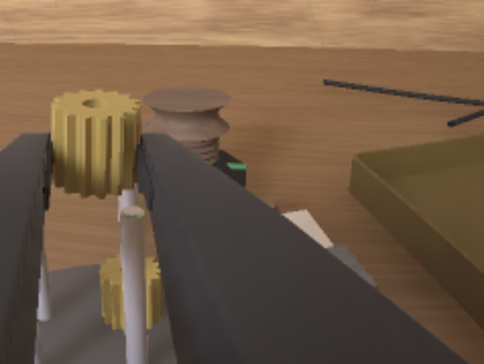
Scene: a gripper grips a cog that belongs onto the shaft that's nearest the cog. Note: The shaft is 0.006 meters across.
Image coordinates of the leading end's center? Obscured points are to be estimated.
[95, 178]
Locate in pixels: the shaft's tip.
[132, 210]
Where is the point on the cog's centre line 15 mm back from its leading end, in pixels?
[96, 120]
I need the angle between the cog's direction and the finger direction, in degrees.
90 degrees
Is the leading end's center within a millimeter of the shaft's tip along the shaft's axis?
No
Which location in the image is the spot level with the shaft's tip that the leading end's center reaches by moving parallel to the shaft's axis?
[97, 211]
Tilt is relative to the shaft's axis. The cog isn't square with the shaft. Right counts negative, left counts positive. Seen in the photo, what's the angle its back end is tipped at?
-4°
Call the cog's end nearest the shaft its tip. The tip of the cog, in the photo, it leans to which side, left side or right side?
left
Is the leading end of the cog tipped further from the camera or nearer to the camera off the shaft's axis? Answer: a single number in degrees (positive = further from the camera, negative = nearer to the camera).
1
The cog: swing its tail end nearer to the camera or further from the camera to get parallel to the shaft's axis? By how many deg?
Further, 1 degree
